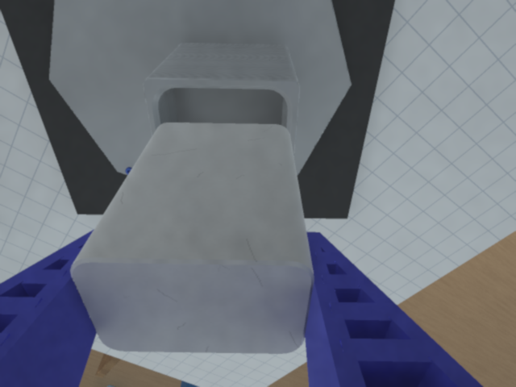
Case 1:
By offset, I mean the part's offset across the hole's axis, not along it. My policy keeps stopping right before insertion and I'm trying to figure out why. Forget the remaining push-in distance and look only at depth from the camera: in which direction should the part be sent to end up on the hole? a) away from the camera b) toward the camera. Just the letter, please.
a

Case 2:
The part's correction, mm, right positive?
-3 mm

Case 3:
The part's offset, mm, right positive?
3 mm

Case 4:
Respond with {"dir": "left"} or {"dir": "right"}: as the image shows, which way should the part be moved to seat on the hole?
{"dir": "left"}
